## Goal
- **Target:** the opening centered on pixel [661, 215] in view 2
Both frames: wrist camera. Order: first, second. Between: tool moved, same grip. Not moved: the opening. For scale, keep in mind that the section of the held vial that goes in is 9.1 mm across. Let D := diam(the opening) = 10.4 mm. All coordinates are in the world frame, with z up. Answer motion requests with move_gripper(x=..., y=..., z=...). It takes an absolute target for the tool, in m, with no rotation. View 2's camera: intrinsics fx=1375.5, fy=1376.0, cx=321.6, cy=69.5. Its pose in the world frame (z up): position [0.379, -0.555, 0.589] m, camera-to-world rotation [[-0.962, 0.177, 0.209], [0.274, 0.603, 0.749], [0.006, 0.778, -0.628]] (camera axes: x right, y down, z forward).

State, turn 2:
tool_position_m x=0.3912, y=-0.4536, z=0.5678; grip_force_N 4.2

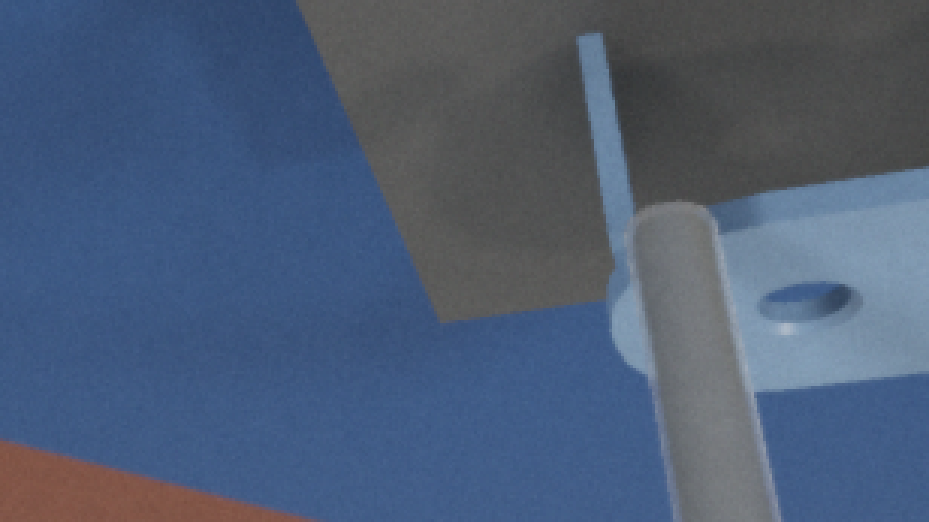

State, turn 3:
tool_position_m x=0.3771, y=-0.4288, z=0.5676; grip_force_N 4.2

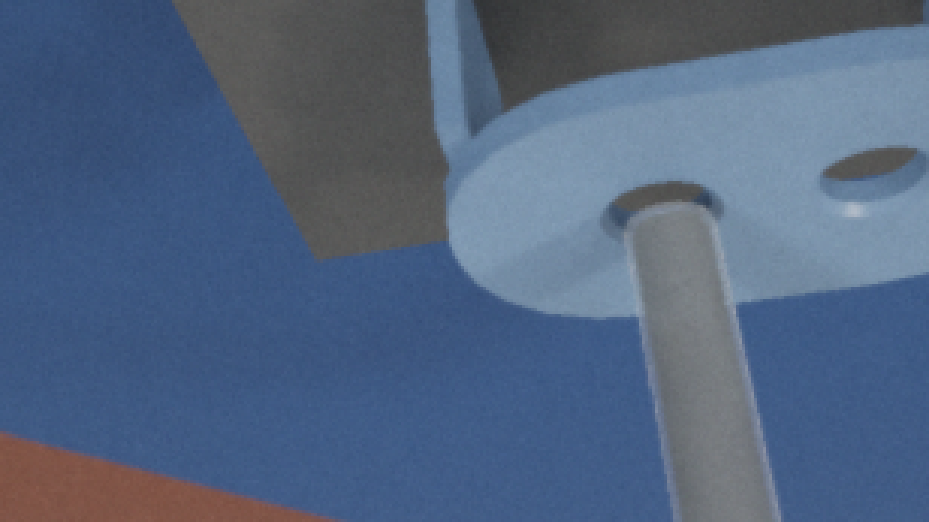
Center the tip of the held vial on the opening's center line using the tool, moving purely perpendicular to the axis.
move_gripper(x=0.3776, y=-0.4280, z=0.5676)
